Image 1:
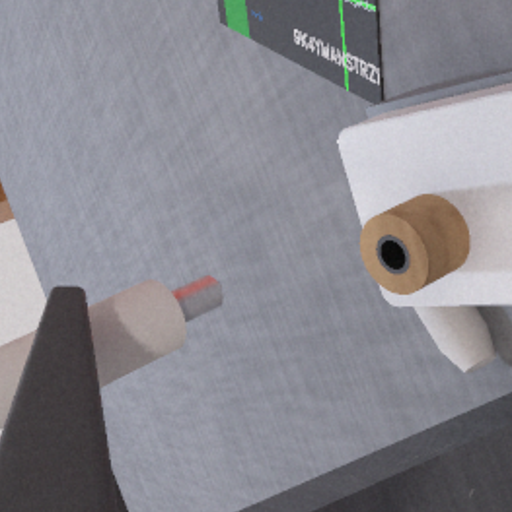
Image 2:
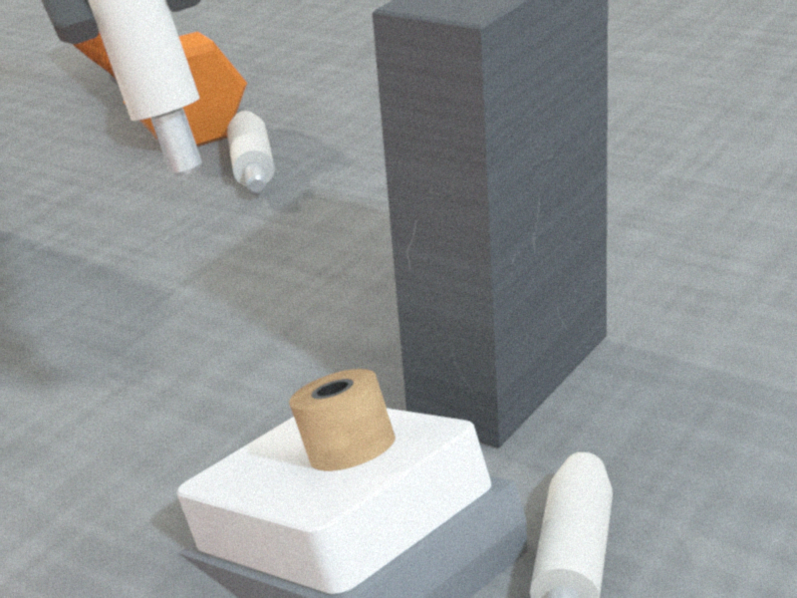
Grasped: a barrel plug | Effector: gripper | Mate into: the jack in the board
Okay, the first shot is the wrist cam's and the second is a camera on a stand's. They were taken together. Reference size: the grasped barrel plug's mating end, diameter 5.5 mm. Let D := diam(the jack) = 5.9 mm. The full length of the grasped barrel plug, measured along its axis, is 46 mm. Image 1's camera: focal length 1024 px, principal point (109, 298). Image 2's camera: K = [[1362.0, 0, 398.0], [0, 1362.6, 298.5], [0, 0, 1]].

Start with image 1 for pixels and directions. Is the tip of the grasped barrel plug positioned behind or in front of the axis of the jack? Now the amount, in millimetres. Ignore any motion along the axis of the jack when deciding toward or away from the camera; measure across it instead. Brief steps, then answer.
Image 1: tip at (215, 289), jack at (393, 254)
Image 2: tip at (187, 172), jack at (332, 388)
Let g be the gap along the axis, d the offset away from image 1's camera, and s the offset downward in image 1
s ≈ -8.1 mm
In image 1 it looks 26.4 mm out along the axis: 0.72 g + 0.69 d + 0.02 s = 26.4
In image 2 it looks 41.6 mm out along the axis: 0.94 g - 0.22 d + 0.25 s = 41.6
Solving: g = 44.5 mm, d = -8.0 mm
Final answer: In front, 8.0 mm

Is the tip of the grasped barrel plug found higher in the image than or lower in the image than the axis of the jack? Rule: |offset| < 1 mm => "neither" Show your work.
Tip at (215, 289), jack at (393, 254)
Gap along the axis ≈ 44.4 mm
Pushed straight in, it lands at (400, 201)
Its miss has a component of 44.5 px toward the top of the picture
Scale that way ≈ 5.49 px/mm
Offset = 44.5 / 5.49 = 8.1 mm
Final answer: Higher
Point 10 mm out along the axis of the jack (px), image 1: (356, 273)
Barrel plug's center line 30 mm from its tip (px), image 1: (59, 363)
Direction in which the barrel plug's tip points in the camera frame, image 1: [0.80, -0.36, 0.48]
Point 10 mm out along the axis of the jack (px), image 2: (315, 337)
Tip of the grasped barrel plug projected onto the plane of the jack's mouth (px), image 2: (272, 411)

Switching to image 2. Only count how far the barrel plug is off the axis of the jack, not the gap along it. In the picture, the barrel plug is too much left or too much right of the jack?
Too much left

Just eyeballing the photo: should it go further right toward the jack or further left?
It should go further right.
